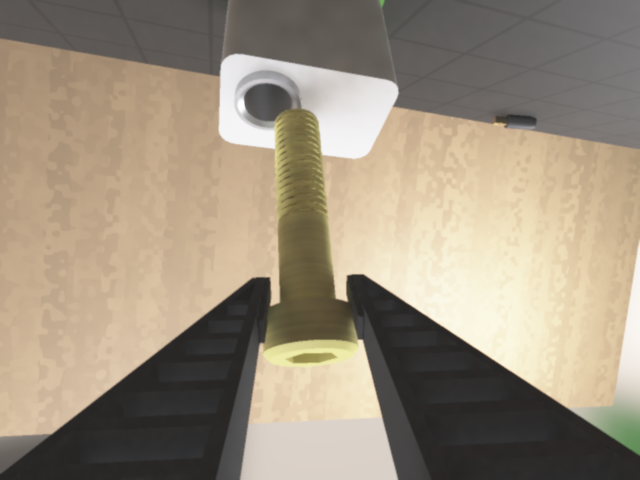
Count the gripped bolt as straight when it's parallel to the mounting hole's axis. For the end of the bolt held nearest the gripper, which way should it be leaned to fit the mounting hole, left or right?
left
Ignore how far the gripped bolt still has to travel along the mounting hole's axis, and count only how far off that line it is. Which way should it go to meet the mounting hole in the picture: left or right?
Left
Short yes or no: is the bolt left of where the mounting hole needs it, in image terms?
No
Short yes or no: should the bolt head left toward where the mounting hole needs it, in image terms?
Yes
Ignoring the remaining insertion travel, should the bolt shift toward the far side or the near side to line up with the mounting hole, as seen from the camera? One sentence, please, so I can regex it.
It should shift toward the near side.
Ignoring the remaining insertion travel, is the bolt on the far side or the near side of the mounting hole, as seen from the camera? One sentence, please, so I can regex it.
It is on the far side.
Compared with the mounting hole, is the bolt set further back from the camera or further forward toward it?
Further back
